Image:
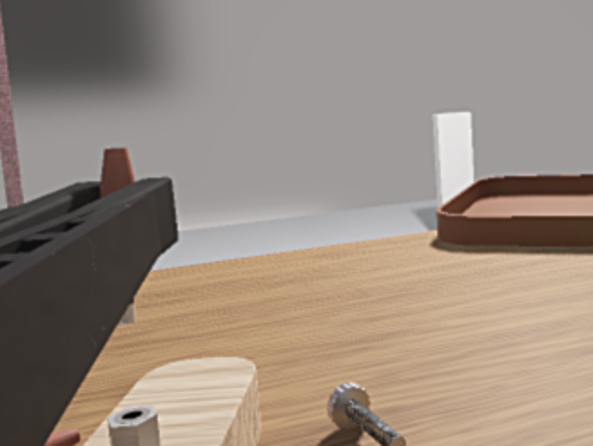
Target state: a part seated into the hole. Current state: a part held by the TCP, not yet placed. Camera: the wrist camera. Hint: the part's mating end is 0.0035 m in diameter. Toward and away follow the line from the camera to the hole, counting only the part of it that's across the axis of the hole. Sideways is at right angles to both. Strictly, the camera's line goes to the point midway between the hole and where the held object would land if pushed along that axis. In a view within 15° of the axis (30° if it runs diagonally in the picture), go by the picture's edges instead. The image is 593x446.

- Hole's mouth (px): (132,415)
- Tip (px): (126,324)
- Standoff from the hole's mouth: 18.4 mm
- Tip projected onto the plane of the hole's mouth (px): (135,411)
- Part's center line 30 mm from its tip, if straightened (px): (110,178)
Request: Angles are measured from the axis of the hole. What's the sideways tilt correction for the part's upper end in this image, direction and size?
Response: Left, 3°
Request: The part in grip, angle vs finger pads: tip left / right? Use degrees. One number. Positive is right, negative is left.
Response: 0
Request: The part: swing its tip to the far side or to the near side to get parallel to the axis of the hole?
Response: Far side
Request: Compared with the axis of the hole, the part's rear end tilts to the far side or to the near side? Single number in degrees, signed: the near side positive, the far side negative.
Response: -6
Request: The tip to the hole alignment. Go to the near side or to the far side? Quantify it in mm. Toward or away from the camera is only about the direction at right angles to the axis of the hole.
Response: Near side, 1.8 mm
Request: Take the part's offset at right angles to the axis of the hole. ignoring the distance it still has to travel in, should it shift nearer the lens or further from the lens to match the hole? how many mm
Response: nearer the lens, 1.8 mm
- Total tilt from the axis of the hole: 6°
